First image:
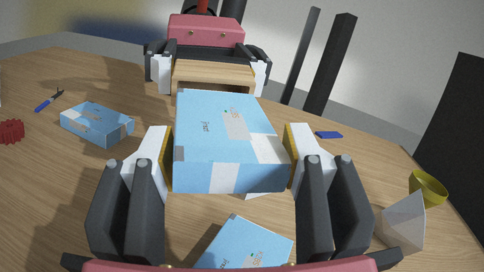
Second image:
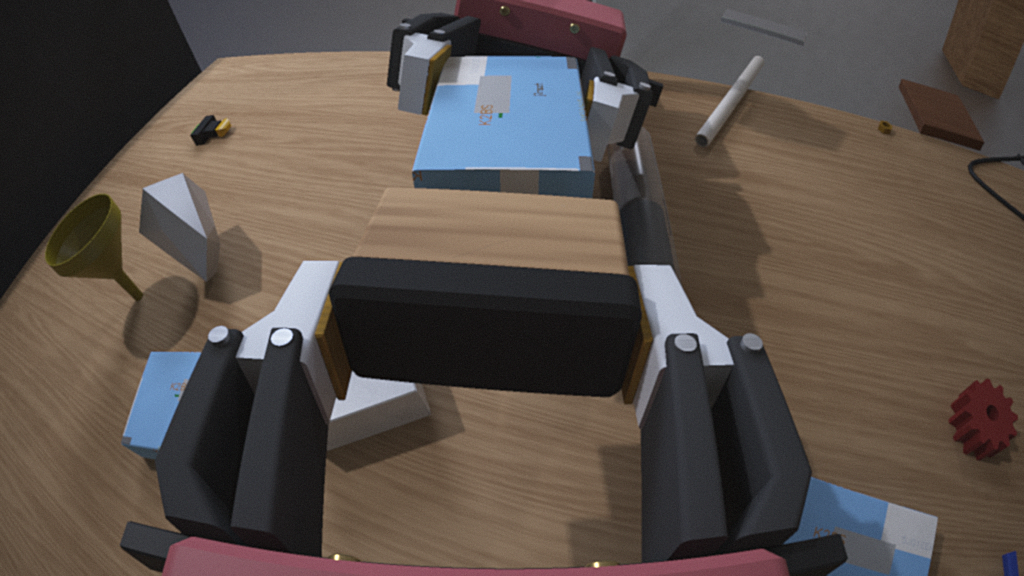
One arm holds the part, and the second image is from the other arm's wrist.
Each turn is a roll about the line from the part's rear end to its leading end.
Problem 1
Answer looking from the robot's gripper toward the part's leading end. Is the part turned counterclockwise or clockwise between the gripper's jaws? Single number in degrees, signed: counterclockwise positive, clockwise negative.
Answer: -11
